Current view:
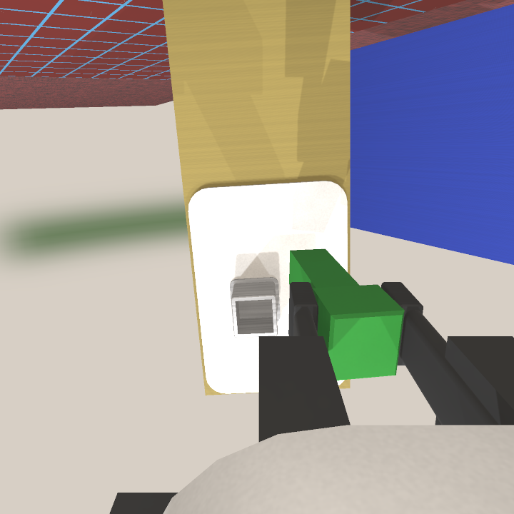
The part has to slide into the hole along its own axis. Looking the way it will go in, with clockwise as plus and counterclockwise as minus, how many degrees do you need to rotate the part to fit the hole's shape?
-3.4°
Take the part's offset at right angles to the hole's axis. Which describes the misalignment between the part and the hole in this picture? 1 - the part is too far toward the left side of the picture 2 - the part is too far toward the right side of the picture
2
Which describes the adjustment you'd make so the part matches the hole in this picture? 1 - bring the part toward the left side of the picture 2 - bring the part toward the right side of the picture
1
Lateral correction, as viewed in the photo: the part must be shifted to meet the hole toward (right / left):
Left
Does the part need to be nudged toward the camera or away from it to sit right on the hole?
Away from it
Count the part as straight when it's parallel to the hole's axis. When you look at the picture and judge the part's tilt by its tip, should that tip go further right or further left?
The tip should go further right.
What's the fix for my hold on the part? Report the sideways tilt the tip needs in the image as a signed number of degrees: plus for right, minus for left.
8.3°
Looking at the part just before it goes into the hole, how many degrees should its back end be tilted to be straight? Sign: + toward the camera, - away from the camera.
+4.3°
